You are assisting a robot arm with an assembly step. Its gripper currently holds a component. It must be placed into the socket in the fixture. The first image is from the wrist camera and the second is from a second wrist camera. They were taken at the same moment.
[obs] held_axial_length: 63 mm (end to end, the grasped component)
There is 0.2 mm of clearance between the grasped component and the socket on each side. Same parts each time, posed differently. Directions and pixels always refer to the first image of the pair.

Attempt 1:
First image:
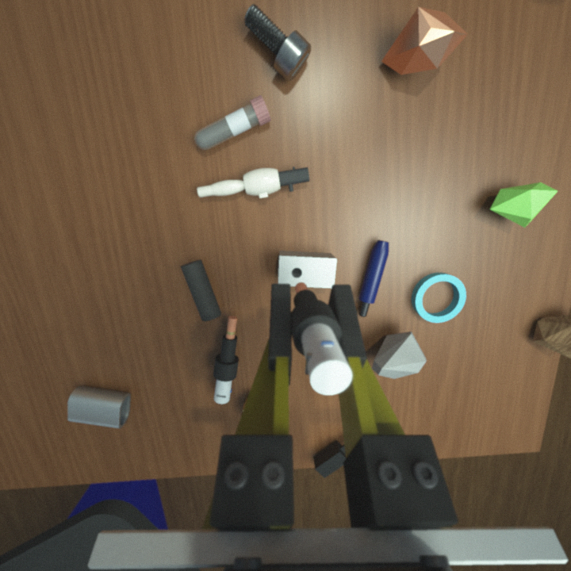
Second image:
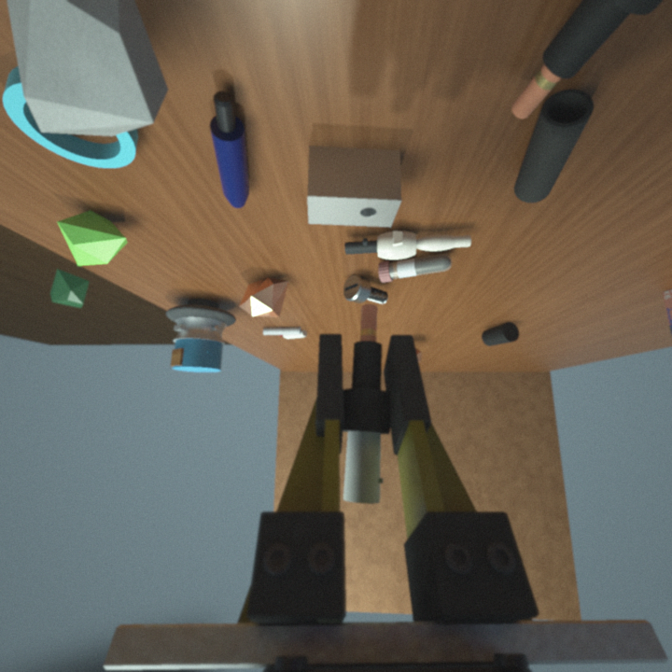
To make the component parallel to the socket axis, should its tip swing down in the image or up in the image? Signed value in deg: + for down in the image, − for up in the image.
+6
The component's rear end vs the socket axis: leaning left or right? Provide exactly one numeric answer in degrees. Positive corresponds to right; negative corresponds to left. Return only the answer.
+3
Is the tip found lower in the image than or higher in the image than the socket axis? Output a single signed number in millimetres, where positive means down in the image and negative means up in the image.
-1
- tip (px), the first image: (300, 287)

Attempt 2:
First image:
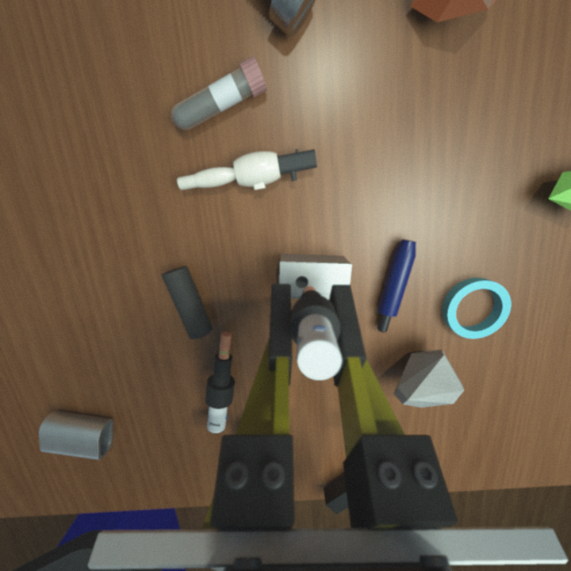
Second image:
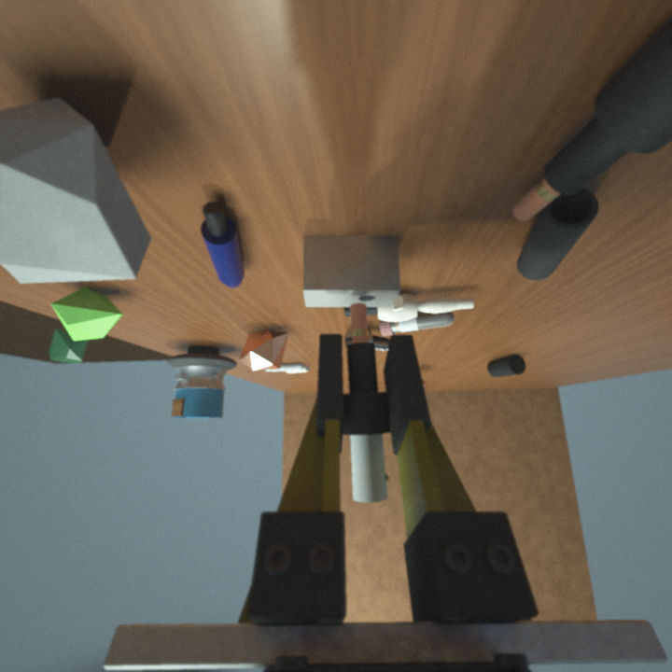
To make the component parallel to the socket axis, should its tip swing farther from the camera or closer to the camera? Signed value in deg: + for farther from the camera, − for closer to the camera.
-2
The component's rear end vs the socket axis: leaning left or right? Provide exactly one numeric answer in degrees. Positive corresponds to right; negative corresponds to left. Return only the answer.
-1
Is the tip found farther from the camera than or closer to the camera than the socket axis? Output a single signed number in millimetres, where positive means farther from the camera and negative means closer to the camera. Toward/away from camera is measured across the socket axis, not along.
+4
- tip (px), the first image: (309, 291)
